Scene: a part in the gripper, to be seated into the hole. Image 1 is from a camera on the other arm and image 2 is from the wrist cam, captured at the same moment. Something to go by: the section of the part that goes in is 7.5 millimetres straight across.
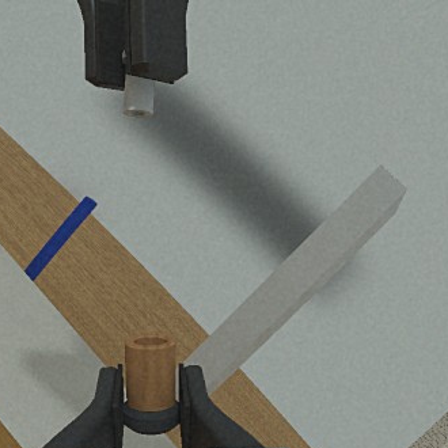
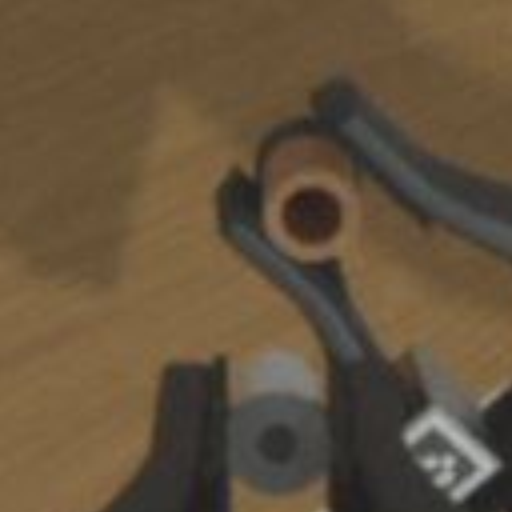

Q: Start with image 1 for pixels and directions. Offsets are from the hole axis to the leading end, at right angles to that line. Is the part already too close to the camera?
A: No
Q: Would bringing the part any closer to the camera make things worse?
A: No
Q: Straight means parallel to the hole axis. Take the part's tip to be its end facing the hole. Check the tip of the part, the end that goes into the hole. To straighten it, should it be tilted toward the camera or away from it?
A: Away from it
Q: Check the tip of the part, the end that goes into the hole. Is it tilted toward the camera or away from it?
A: Toward the camera
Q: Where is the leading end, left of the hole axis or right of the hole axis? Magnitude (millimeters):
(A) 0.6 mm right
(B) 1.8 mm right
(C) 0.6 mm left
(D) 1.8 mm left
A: D
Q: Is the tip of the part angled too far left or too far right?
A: Too far left
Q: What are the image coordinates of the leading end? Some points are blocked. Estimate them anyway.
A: [137, 113]
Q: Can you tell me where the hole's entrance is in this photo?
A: [150, 340]
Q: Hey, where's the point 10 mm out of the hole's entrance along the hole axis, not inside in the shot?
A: [149, 302]
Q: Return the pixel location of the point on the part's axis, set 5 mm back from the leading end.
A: [138, 95]
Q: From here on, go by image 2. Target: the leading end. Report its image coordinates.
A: [277, 386]
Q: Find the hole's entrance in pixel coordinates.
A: [311, 216]
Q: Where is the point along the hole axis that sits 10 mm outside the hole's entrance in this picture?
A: [313, 242]
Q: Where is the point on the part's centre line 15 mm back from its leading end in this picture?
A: [278, 437]
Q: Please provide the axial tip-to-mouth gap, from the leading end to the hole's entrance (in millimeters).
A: 58.3 mm
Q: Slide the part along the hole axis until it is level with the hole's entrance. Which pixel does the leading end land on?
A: [273, 197]
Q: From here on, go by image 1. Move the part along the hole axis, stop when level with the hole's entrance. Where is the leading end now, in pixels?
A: [143, 334]
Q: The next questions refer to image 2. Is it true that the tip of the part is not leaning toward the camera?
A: Yes
